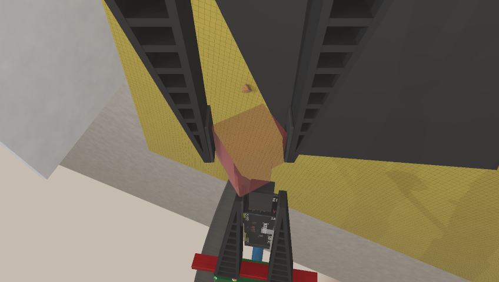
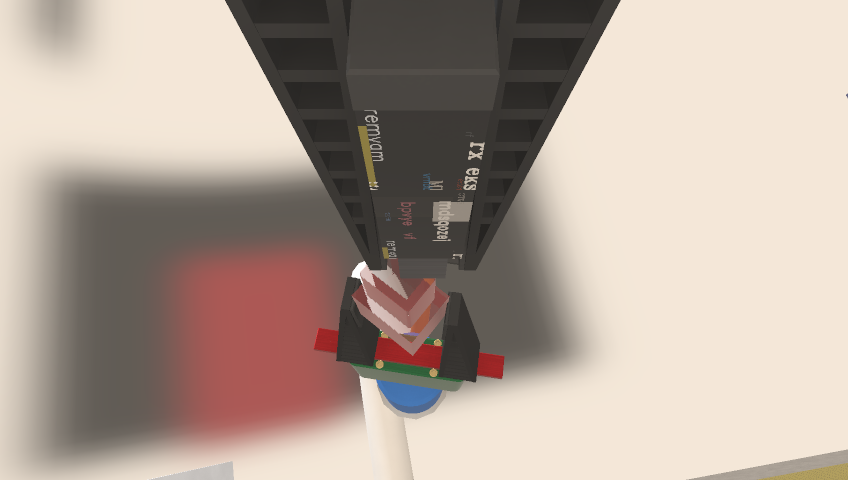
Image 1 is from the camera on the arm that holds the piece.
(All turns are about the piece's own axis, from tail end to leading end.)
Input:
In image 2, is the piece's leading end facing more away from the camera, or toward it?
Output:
toward

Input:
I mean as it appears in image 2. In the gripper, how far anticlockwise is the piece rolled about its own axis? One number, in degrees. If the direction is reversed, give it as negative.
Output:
-30
